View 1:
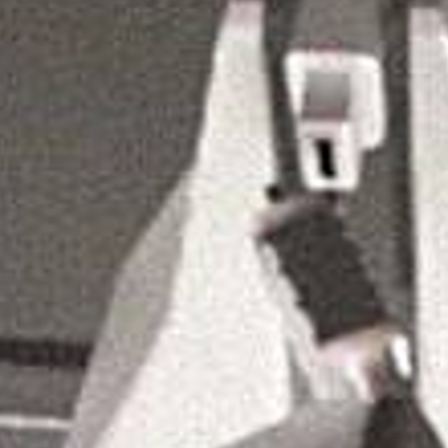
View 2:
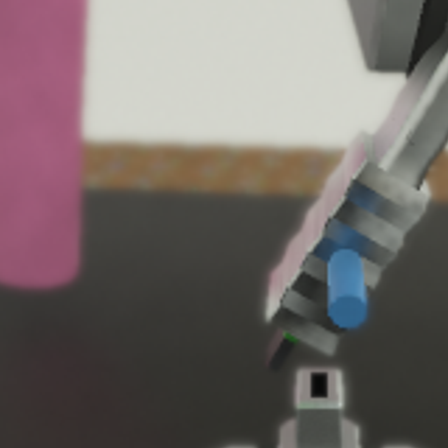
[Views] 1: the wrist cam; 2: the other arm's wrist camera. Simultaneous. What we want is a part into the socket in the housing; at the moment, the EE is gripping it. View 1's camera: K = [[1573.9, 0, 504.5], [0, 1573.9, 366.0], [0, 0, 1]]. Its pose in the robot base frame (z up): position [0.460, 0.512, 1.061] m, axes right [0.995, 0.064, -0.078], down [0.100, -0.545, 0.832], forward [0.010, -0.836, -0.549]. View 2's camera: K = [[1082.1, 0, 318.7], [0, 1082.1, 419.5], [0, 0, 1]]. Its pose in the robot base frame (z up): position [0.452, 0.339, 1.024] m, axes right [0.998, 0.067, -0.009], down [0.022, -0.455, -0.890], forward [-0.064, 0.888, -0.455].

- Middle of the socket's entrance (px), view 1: (325, 159)
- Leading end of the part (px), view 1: (272, 201)
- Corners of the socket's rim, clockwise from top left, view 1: (312, 137), (332, 138), (338, 180), (319, 179)
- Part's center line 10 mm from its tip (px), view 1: (323, 299)
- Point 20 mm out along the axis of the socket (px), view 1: (287, 383)
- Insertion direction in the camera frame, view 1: [0.07, -0.83, 0.55]
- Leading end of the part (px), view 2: (272, 359)
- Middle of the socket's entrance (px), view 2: (319, 384)
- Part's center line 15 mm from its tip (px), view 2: (368, 203)
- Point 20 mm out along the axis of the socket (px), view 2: (319, 145)
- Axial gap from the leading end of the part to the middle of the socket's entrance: 3 mm
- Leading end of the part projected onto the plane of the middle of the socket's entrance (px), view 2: (273, 392)
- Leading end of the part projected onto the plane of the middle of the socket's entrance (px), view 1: (278, 170)
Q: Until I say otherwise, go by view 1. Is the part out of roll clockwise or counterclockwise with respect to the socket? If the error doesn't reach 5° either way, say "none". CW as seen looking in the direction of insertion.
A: none
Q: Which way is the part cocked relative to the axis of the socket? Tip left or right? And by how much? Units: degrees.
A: 29° left
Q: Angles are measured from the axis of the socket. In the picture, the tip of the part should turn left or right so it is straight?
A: right
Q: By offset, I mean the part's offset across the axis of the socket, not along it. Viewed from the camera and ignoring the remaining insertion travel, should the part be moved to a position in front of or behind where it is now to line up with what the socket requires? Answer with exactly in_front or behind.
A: in_front
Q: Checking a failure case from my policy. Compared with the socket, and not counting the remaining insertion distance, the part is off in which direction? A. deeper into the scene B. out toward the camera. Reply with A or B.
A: A
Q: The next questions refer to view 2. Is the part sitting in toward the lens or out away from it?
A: in
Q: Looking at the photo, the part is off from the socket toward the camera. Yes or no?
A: Yes
